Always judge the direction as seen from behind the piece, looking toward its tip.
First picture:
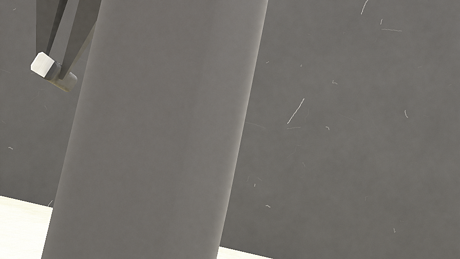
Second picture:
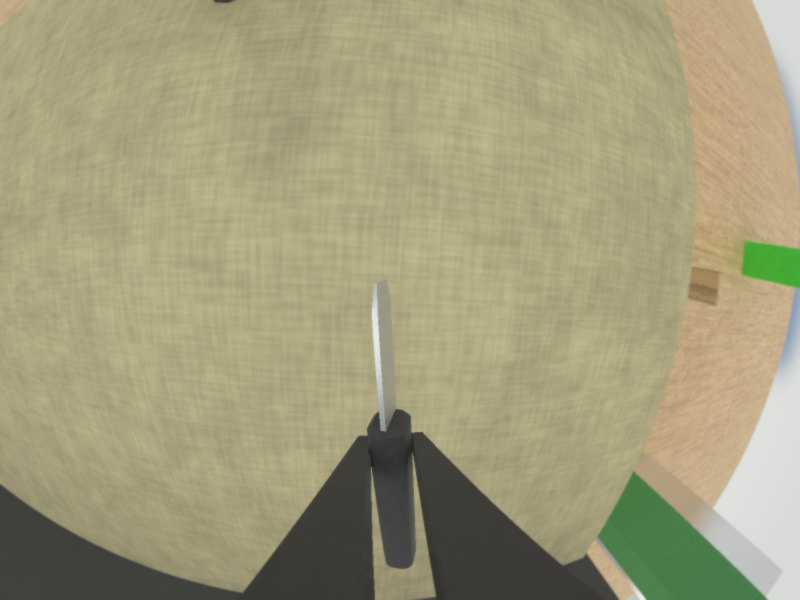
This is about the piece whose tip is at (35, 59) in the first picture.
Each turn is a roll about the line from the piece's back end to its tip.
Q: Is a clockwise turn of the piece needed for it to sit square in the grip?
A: yes
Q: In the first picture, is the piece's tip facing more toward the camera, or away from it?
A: toward
